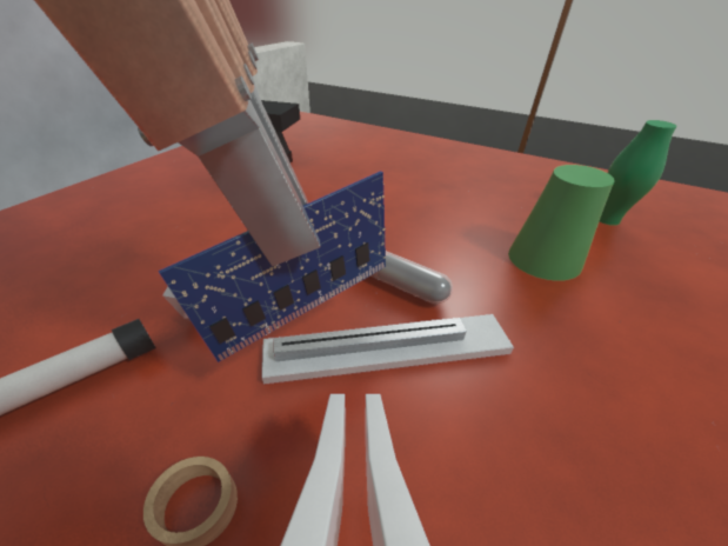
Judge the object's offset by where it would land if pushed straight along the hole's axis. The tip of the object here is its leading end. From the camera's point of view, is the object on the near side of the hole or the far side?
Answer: The near side.
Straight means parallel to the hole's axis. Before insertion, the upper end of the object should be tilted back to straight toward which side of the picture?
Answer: Right
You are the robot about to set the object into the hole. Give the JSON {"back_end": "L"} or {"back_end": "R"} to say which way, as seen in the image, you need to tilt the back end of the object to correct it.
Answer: {"back_end": "R"}
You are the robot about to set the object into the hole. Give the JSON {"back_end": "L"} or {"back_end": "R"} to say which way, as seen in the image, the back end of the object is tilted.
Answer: {"back_end": "L"}
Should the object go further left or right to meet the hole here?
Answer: right
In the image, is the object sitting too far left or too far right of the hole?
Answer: Left
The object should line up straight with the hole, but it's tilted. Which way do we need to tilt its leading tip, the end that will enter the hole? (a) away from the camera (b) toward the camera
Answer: b
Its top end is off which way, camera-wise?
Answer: Toward the camera.
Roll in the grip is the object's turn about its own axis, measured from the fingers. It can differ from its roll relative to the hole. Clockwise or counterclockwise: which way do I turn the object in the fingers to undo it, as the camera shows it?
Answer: clockwise
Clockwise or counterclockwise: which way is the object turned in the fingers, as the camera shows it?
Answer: counterclockwise
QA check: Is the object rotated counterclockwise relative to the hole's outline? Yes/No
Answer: Yes
